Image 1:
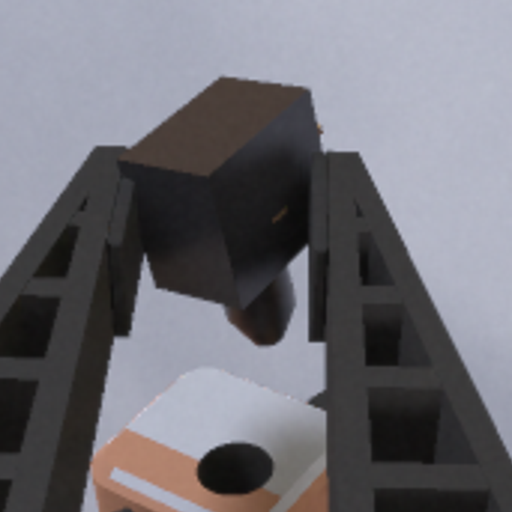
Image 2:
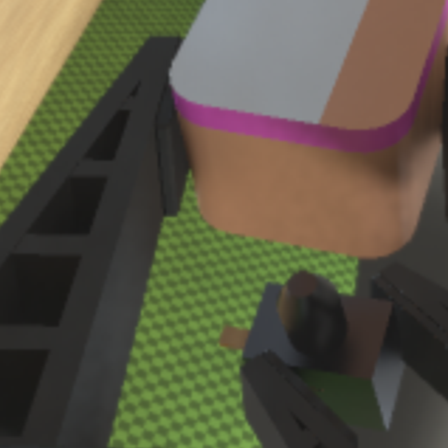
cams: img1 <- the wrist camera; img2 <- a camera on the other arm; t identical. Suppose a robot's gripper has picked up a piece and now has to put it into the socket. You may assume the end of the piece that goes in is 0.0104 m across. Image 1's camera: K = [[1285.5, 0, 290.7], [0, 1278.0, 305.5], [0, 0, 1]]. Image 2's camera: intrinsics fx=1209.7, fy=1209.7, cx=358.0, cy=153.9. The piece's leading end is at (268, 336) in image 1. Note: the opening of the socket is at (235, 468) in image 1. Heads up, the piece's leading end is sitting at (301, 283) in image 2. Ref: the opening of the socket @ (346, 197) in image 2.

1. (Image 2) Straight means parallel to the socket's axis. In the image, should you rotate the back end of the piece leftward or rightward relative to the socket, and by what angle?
Leftward, 6°
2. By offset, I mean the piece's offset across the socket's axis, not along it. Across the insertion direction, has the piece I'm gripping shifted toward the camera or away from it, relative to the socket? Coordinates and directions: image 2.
It has shifted away from the camera.
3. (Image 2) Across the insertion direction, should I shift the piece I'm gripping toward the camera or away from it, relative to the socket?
I should shift it toward the camera.
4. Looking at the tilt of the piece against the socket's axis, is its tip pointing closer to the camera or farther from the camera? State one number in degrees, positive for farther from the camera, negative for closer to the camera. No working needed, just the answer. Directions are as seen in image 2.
-5
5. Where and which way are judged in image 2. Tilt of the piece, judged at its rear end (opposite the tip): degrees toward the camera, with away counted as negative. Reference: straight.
-5°
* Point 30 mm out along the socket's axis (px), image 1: (217, 311)
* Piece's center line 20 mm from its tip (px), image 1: (239, 222)
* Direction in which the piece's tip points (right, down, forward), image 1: [0.18, 0.80, 0.58]
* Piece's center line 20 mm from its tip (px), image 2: (322, 342)
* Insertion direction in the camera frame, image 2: [-0.05, -0.67, -0.74]
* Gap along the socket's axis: 21 mm
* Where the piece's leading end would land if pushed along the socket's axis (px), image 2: (290, 198)
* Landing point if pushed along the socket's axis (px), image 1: (276, 442)
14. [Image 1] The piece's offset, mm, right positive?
7 mm
